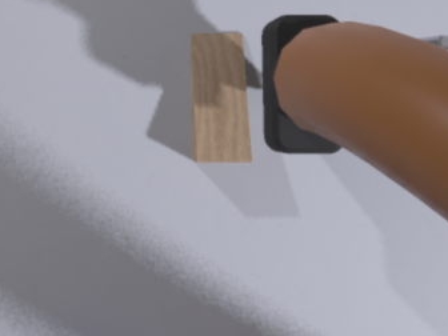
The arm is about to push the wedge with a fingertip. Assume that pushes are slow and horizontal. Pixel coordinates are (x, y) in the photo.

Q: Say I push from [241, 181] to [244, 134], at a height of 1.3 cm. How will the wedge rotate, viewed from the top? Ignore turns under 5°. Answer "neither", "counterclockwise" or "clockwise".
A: counterclockwise
